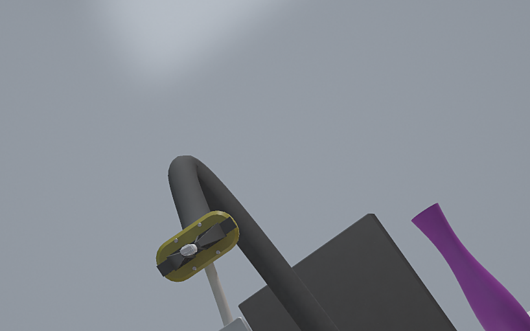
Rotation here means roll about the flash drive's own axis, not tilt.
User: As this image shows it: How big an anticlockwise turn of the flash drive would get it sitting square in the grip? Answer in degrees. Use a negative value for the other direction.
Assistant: +9
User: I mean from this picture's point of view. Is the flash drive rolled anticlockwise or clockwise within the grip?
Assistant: Clockwise
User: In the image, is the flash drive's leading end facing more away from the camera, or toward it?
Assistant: Toward
